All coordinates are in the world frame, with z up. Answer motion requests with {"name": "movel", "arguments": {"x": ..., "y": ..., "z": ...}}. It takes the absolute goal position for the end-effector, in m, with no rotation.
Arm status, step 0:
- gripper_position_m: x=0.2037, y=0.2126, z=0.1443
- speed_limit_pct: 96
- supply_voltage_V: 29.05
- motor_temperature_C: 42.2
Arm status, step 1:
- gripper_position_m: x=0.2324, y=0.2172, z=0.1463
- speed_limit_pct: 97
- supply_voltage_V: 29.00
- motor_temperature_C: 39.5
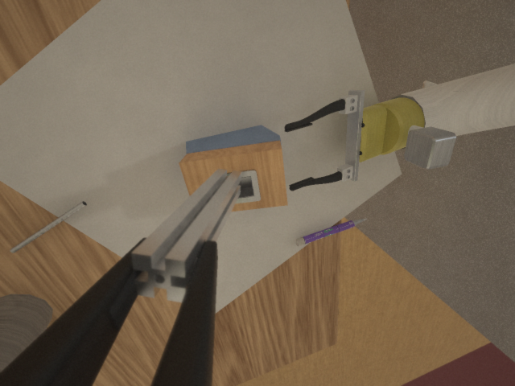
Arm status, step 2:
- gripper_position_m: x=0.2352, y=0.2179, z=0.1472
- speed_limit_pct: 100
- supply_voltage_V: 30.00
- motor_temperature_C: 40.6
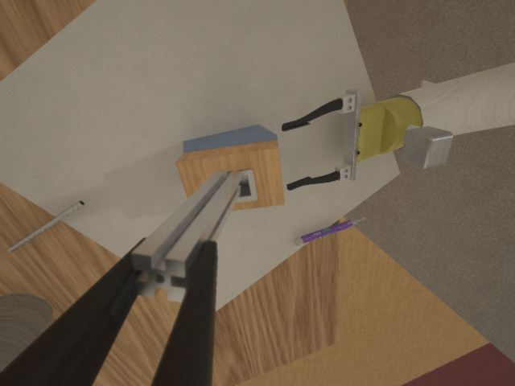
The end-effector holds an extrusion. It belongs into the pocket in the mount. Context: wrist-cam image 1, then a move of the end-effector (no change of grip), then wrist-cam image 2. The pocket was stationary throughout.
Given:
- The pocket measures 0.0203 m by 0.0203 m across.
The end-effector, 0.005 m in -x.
{"name": "movel", "arguments": {"x": 0.2302, "y": 0.2179, "z": 0.1472}}
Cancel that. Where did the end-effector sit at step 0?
x=0.2037, y=0.2126, z=0.1443
